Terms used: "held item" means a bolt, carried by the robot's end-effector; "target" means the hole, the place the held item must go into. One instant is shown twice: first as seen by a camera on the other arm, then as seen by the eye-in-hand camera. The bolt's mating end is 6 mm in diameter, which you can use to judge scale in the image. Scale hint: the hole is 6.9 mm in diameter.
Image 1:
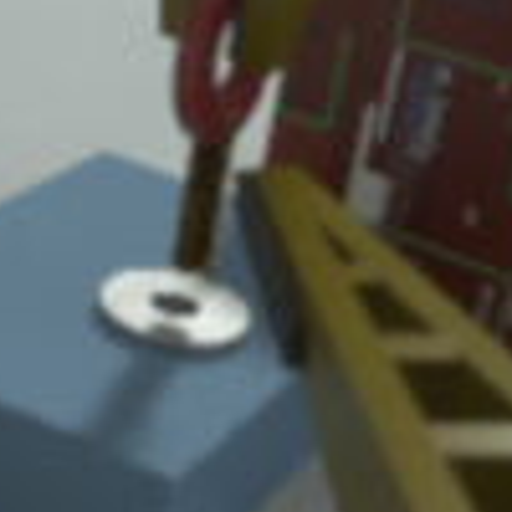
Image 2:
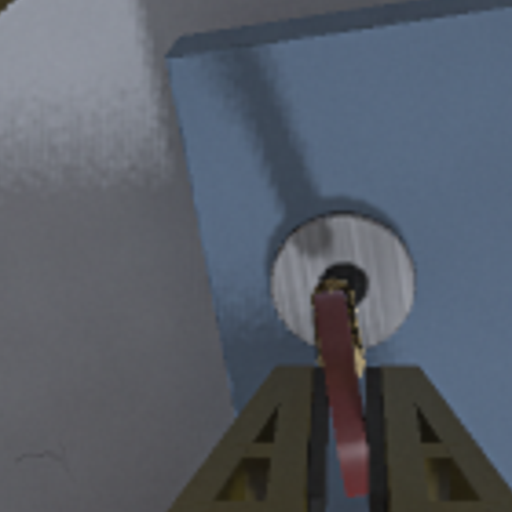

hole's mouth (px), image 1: (175, 304)
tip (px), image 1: (190, 269)
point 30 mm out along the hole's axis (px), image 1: (214, 97)
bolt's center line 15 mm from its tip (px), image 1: (208, 162)
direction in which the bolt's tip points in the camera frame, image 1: [-0.13, 0.95, 0.27]
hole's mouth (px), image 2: (343, 285)
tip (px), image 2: (332, 297)
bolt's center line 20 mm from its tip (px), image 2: (340, 357)
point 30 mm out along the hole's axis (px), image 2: (342, 362)
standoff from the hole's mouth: 6.0 mm
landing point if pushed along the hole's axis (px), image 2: (332, 283)
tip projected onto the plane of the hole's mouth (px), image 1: (183, 309)

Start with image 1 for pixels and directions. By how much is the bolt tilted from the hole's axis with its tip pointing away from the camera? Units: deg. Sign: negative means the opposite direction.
-4.9

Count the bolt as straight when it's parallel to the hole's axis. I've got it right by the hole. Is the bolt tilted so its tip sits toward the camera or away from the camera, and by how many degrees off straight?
Tip toward the camera, 4.9°

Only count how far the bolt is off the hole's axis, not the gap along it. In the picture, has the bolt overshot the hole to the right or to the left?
It has overshot to the right.

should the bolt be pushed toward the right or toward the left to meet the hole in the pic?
toward the left

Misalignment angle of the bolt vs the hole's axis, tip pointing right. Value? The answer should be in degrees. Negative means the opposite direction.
+1.2

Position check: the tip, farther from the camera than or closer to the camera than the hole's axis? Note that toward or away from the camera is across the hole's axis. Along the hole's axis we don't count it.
closer

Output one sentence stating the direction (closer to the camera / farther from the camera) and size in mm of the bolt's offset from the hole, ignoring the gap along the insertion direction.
The bolt is 1.1 mm closer to the camera.
